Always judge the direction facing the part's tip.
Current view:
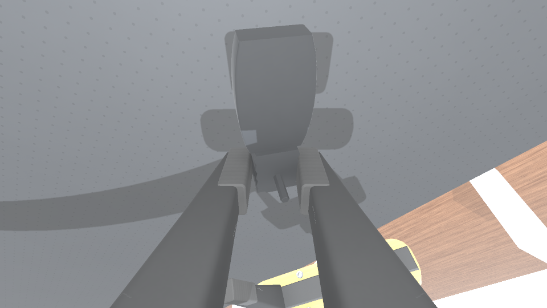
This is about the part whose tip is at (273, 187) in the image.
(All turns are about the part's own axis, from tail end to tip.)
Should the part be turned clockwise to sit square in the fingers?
no
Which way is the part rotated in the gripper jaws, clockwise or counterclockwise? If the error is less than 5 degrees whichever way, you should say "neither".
clockwise
